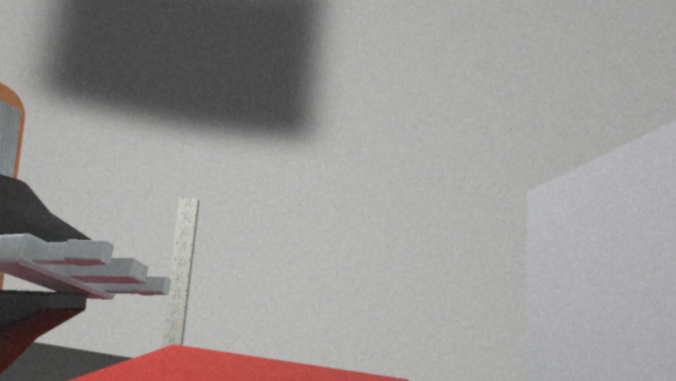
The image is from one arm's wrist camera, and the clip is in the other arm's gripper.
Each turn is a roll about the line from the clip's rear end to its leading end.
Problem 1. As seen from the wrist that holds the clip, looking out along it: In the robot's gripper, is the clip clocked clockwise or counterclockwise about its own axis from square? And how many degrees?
counterclockwise, 14 degrees
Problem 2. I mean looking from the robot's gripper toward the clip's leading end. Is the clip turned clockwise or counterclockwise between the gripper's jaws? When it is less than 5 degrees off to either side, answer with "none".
counterclockwise
